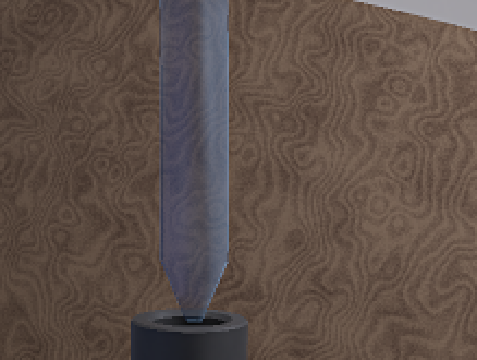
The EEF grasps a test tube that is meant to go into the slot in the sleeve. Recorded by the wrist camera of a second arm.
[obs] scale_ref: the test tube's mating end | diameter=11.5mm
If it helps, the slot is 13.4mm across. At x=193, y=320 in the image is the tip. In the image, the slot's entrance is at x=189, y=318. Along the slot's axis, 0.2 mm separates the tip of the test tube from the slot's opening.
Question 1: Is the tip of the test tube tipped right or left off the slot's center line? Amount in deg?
0°
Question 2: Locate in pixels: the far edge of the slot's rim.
x=189, y=311
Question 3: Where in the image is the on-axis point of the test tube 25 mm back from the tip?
x=194, y=173
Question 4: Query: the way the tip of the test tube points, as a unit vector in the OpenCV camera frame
[0.00, 0.98, 0.21]
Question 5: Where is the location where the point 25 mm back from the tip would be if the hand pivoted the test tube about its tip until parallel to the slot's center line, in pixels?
x=194, y=173
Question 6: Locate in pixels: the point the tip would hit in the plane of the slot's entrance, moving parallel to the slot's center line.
x=193, y=321
